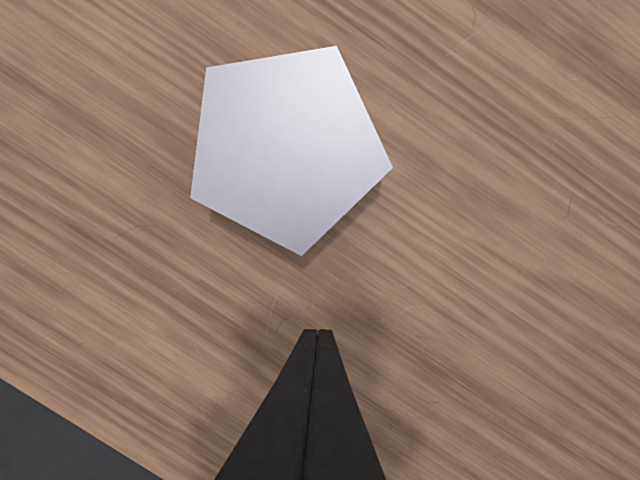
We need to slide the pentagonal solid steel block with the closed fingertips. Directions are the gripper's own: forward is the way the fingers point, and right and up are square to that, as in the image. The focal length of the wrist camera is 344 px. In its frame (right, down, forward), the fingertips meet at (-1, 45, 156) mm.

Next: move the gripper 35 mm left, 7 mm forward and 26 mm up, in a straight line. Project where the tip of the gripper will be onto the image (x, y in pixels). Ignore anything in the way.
(244, 279)

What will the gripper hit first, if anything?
Nothing
